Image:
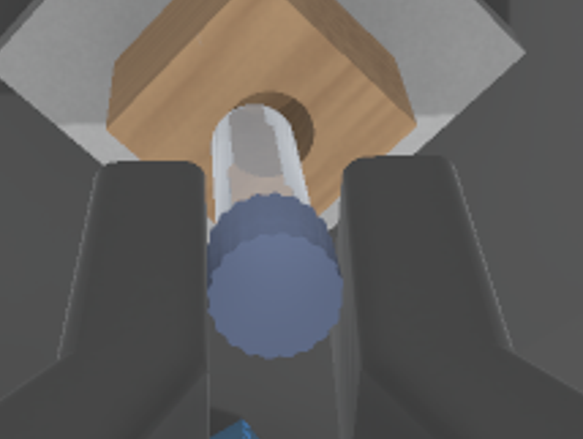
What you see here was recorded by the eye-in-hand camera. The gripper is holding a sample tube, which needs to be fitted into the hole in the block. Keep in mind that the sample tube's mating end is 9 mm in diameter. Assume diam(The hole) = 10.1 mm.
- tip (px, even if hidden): (252, 142)
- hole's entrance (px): (268, 135)
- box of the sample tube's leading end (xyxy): [215, 106, 289, 178]
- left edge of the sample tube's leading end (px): (215, 147)
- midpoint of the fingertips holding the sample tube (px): (271, 257)
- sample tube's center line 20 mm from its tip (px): (261, 204)
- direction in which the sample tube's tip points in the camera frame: [0.02, -0.45, 0.89]
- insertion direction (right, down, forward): [0.02, -0.55, 0.84]
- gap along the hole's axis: 2.6 mm
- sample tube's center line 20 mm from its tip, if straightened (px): (259, 225)
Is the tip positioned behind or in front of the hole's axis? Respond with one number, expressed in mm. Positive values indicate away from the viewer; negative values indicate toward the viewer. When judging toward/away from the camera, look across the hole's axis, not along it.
-0.5
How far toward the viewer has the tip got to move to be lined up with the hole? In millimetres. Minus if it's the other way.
-0.5
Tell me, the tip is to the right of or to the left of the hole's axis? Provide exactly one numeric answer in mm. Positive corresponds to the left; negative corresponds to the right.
1.8
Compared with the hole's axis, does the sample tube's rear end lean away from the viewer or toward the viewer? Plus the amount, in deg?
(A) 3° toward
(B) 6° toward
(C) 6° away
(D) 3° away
B
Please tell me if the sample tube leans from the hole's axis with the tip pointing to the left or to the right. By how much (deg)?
1° left
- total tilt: 6°
